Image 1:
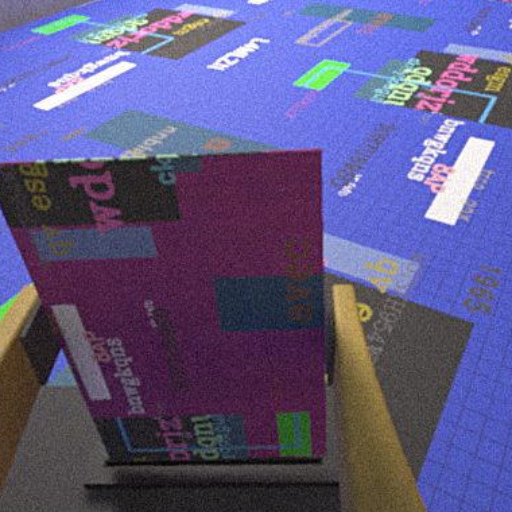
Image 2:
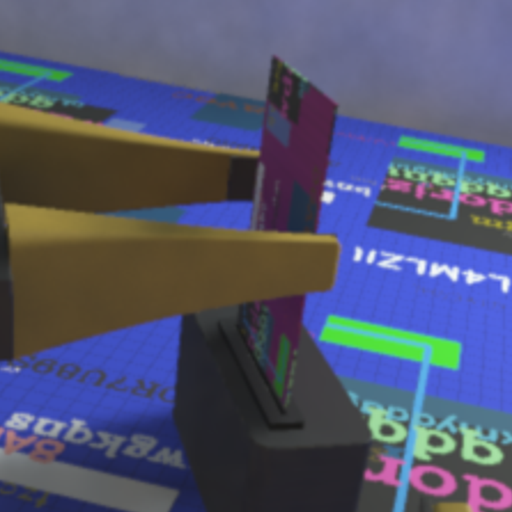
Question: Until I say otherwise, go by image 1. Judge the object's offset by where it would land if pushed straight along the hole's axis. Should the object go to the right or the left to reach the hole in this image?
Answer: The left
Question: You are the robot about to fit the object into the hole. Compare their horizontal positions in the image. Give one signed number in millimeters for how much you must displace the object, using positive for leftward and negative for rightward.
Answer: +1.4 mm
